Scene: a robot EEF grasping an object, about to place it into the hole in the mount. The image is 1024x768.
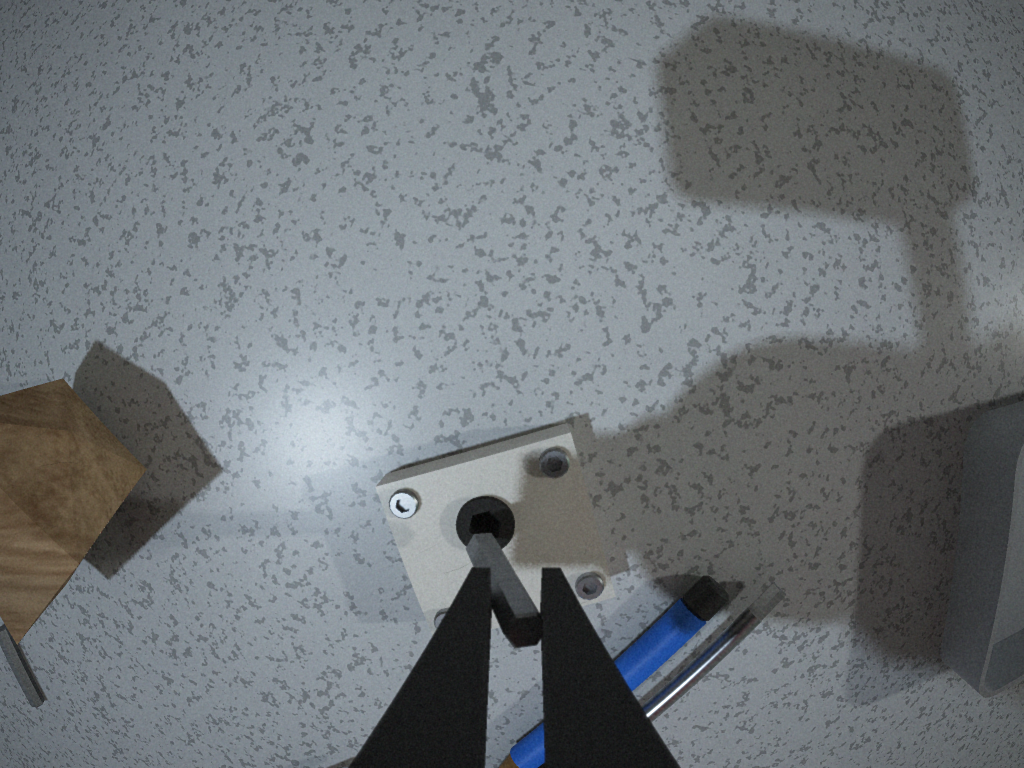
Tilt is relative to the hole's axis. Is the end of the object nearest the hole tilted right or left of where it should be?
left
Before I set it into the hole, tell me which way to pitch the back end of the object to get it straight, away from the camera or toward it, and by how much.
Away from the camera by 2°
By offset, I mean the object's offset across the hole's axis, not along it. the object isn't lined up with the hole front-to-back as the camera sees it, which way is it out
back, away from the camera
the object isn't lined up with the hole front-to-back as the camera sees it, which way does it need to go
forward, toward the camera
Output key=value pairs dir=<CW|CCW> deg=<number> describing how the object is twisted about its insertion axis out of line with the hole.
dir=CW deg=17
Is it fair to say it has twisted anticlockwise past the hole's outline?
No
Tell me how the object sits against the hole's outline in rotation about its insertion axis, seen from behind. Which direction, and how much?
Clockwise, 17 degrees
